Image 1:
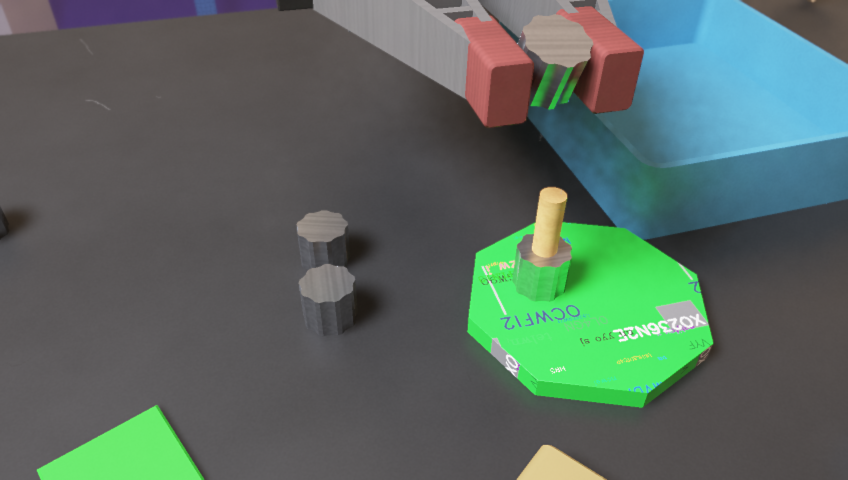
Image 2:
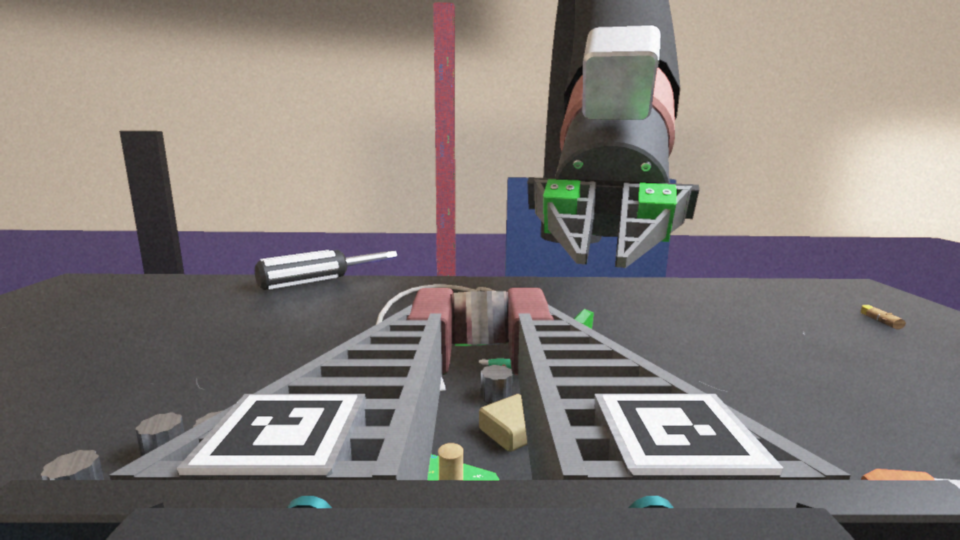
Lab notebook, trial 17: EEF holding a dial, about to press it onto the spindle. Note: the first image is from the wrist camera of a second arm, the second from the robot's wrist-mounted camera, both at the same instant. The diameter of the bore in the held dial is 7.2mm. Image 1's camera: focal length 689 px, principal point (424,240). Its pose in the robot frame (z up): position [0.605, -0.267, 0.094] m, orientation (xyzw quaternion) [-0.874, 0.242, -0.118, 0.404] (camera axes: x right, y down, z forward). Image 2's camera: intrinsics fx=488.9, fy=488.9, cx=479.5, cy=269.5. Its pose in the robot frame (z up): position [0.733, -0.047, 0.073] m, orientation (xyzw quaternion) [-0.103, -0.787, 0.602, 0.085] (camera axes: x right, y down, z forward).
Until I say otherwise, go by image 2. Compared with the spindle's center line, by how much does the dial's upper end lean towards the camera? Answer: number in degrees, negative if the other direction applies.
-21
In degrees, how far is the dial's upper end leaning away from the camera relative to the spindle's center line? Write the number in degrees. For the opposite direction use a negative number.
21
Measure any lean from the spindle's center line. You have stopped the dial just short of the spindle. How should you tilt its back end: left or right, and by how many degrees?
Right, 2°
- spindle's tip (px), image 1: (553,195)
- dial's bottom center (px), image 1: (539,83)
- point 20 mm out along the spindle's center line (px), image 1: (564,127)
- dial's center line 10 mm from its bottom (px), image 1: (553,51)
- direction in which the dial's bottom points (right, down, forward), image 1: [-0.15, 0.50, 0.85]
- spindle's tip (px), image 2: (450,450)
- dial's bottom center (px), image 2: (480,343)
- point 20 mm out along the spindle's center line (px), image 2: (450,386)
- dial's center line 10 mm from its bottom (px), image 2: (479,305)
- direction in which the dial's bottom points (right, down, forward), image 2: [0.03, 0.99, -0.10]
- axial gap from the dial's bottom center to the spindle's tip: 32 mm
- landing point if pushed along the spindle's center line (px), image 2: (479,451)
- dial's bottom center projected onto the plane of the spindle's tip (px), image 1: (524,199)
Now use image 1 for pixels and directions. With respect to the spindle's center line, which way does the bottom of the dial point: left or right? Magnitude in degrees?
12° left
